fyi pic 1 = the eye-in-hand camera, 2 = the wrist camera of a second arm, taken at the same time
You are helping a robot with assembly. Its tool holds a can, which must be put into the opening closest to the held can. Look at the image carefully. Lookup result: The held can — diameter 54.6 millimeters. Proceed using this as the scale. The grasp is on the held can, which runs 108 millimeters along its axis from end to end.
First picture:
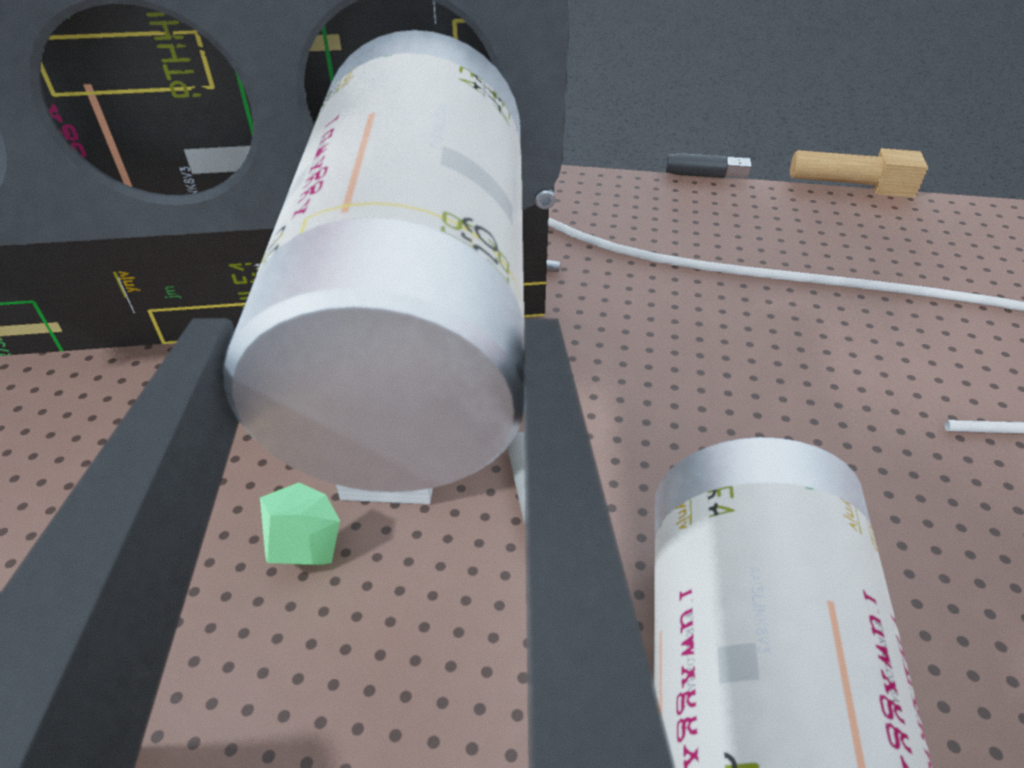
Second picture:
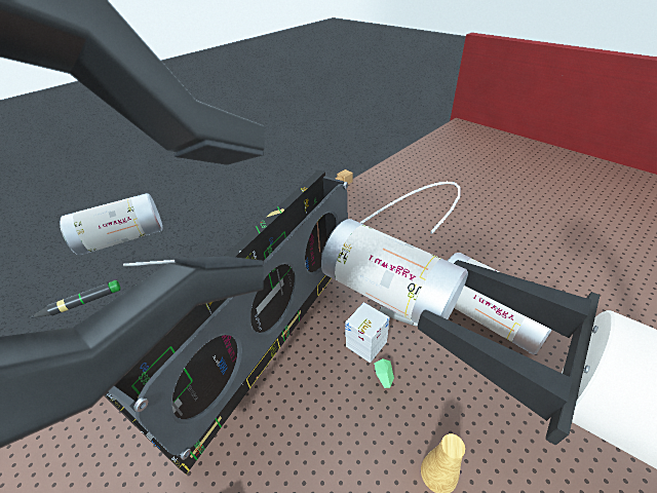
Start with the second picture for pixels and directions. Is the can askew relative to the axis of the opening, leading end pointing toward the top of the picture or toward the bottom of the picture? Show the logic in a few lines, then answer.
Leading end at (337, 246)
50 mm back along its center line: (386, 270)
If it were straight, that would be at (390, 264)
The difference has a component of 6.6 px toward the bottom of the picture
At about 1.2 px/mm, that's 6.6 / 1.2 = 5.5 mm
Its tail end leans asin(5.5 / 50) = 6° that way, so its leading end points toward the top of the picture
=> up
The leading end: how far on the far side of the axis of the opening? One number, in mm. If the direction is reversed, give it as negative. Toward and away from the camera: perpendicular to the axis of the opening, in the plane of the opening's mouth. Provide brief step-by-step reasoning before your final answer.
The second picture: leading end at (337, 246), opening at (323, 243)
The first picture: leading end at (424, 127), opening at (402, 98)
Let g be the gap along the axis, d the offset away from the second picture's camera, and s the offset downward in the second picture
s ≈ -1.6 mm
In the second picture it looks 13.3 mm out along the axis: 0.91 g + 0.41 d = 13.3
In the first picture it looks 6.0 mm across the axis (right is positive): 0.75 d - 0.66 s = 6.0
Solving: g = 11.6 mm, d = 6.6 mm
=> +6.6
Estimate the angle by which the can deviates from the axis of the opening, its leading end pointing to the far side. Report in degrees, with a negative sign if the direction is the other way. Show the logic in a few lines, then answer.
If it were straight, the can would be seen about 68° from end-on
It's seen about 66° from end-on
Its tail end leans 68 - 66 = 2° to the near side, so its leading end points to the far side
=> +2
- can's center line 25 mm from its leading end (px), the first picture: (416, 173)
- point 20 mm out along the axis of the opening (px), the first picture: (403, 129)
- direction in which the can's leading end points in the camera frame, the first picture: [0.00, -0.73, 0.69]
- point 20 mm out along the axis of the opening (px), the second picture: (342, 250)
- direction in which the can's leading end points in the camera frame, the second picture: [-0.81, -0.40, 0.43]
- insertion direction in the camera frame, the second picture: [-0.87, -0.30, 0.39]
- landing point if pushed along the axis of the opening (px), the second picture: (326, 242)
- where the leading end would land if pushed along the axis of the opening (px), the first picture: (423, 110)
